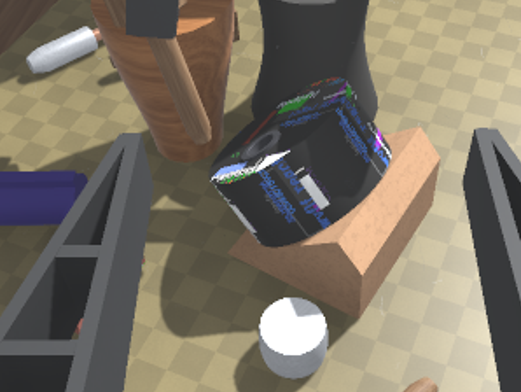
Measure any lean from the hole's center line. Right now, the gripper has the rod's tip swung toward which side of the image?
Left
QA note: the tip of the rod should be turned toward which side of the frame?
Right
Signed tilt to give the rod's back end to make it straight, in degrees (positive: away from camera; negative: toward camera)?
+16°
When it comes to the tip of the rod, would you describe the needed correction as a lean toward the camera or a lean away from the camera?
Toward
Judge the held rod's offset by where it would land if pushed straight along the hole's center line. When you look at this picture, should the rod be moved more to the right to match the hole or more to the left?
right
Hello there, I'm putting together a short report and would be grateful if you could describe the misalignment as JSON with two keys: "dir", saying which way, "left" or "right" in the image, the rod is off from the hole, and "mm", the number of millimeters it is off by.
{"dir": "left", "mm": 15.8}
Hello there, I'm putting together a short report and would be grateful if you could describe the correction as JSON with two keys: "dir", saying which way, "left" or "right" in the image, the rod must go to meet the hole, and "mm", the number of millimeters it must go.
{"dir": "right", "mm": 15.8}
